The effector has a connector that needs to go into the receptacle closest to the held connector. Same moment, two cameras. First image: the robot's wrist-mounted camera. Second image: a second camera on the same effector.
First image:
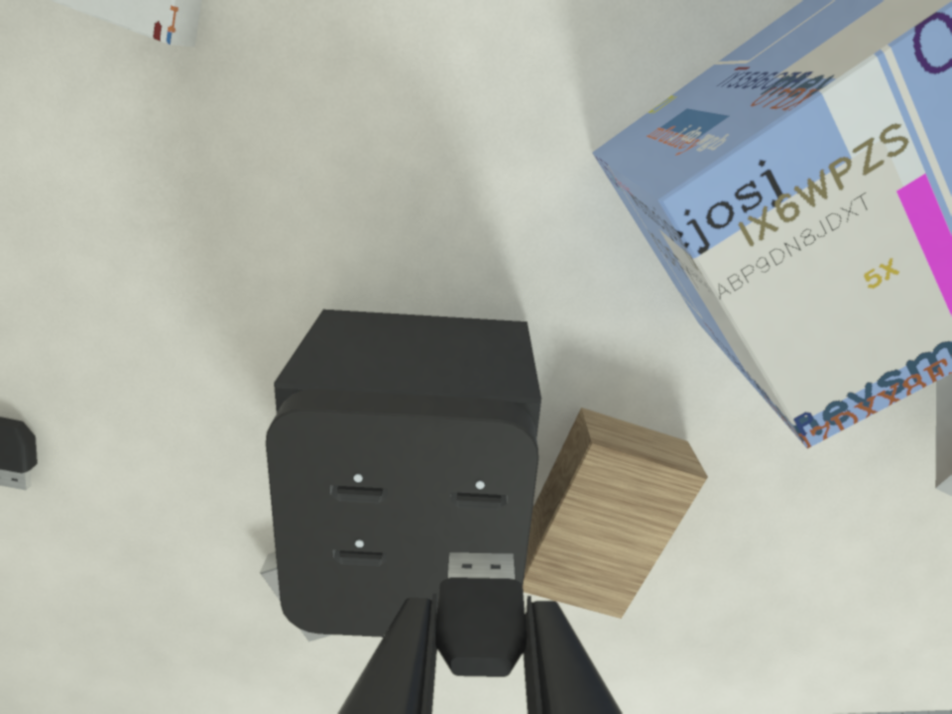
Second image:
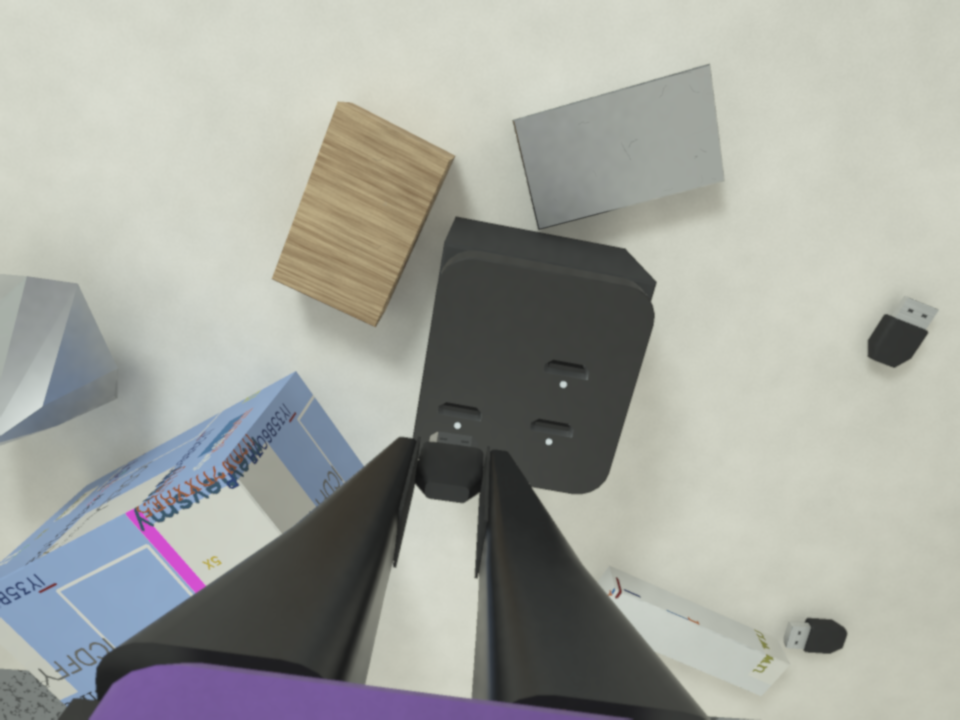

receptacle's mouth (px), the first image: (478, 501)
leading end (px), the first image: (481, 560)
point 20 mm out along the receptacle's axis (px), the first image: (478, 557)
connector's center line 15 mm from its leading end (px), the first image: (481, 613)
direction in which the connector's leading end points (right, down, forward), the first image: [0.01, -0.42, 0.91]
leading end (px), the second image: (454, 440)
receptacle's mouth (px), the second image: (460, 411)
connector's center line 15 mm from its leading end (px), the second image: (450, 467)
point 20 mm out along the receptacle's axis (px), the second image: (456, 441)
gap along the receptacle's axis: 0.0204 m
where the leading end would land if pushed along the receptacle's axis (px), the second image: (458, 409)
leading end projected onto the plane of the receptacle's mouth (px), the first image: (481, 502)

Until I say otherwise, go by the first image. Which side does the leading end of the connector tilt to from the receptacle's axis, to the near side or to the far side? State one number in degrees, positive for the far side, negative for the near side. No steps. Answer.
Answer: 0

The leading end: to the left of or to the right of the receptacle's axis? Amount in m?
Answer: 0.0006 m right

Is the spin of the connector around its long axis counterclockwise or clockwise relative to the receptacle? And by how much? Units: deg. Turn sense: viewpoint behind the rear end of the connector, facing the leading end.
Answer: 2 deg counterclockwise

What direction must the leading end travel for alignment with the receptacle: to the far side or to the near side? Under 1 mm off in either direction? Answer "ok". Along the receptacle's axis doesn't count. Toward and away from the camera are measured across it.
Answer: ok

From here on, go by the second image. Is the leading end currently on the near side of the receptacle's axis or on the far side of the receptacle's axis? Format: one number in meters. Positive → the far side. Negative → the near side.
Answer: -0.0005
